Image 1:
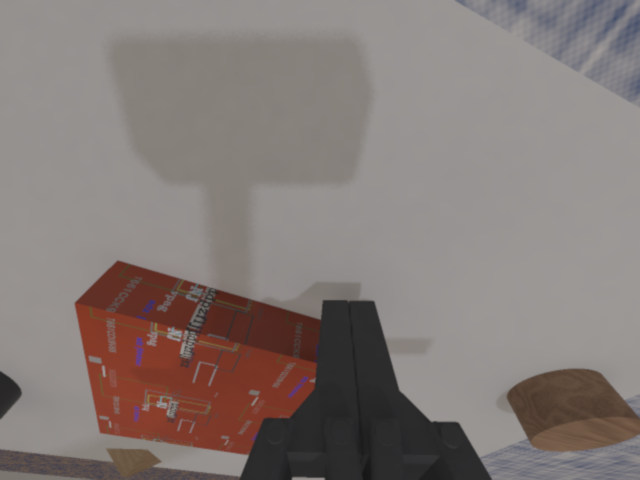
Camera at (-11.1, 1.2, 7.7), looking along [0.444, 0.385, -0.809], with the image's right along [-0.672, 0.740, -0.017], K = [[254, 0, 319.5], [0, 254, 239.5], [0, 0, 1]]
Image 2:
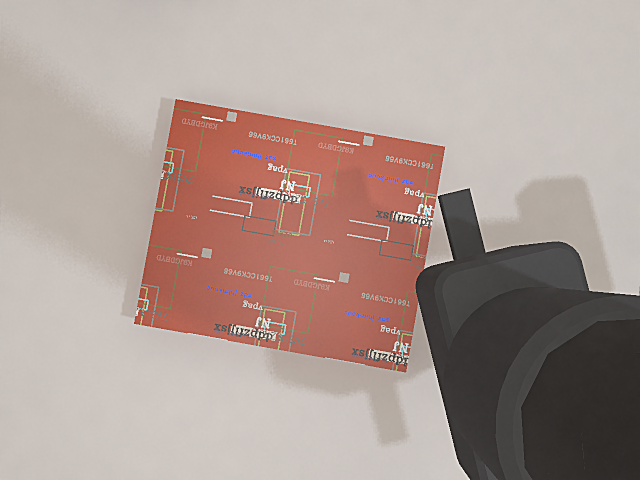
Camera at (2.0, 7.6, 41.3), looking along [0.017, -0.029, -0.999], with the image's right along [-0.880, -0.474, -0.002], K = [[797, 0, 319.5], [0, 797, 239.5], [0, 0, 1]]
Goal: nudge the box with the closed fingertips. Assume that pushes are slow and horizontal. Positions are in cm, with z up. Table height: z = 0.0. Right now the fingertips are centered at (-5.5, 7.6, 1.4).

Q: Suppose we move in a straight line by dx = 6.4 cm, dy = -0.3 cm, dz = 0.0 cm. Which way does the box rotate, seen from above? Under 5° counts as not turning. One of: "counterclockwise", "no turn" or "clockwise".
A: no turn

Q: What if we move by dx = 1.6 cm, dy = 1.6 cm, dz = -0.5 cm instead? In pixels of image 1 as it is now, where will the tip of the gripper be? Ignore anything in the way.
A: (345, 339)

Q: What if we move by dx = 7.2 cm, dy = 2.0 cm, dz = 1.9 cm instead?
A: (272, 434)

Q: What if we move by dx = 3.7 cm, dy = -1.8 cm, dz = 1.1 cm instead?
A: (250, 365)

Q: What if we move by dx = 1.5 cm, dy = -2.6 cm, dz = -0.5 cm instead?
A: (272, 297)
